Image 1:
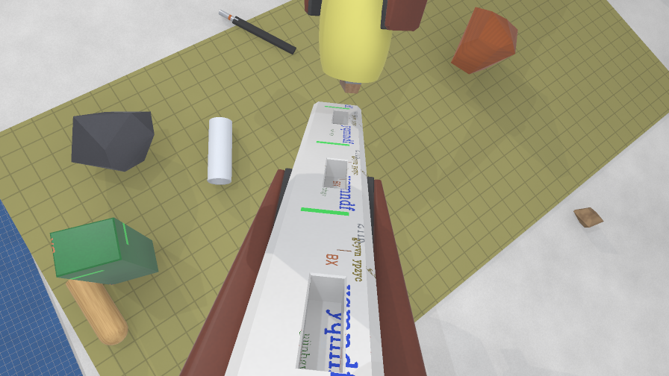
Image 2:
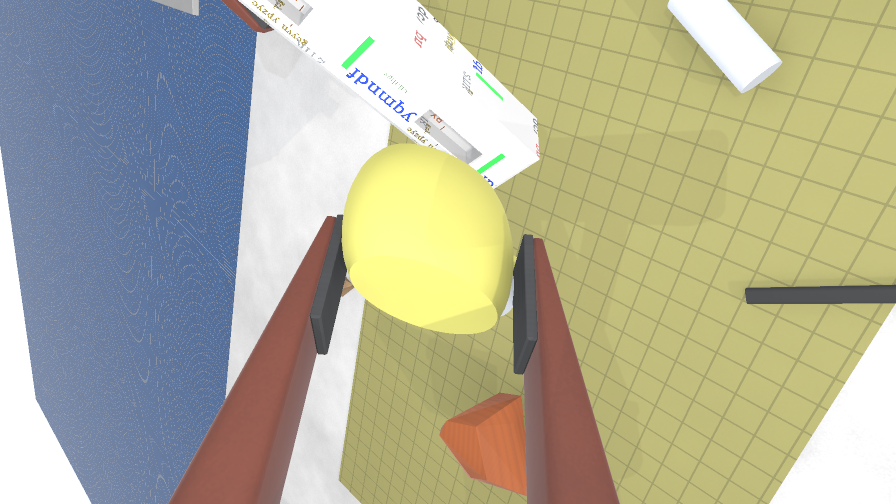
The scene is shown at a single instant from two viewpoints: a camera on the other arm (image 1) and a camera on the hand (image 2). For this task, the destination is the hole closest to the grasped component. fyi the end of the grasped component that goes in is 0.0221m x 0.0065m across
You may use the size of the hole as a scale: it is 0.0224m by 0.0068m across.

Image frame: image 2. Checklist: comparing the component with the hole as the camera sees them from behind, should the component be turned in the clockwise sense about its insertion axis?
Yes

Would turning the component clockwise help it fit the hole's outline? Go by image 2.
Yes.

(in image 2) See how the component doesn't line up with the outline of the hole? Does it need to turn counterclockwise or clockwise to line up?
clockwise

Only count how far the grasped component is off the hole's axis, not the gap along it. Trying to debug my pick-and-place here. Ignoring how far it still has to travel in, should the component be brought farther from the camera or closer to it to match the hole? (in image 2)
Closer

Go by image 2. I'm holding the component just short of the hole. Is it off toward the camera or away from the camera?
It's off away from the camera.

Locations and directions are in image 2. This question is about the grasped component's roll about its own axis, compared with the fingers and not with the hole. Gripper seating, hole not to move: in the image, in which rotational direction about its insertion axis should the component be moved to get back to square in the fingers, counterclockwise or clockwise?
Counterclockwise

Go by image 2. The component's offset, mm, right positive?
-1.5 mm

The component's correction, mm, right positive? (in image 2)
1.5 mm

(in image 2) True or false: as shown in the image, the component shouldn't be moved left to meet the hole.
True
